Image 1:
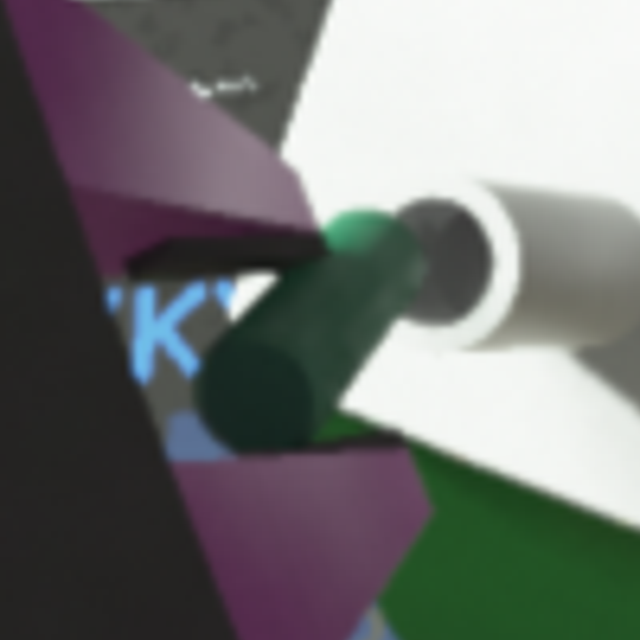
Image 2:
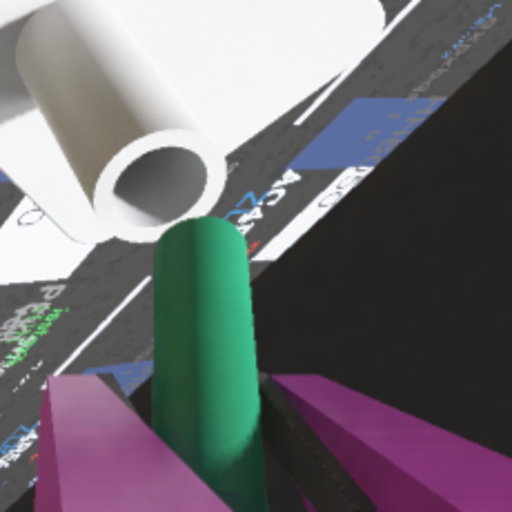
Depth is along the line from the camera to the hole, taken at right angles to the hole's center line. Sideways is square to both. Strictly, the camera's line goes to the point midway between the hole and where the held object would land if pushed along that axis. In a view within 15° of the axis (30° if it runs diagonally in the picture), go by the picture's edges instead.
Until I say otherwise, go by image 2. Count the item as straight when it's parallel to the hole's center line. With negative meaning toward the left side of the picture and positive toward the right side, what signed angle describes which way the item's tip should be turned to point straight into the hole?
-16°

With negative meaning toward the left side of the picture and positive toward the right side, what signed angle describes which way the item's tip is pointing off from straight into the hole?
+16°

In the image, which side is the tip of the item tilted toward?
Right
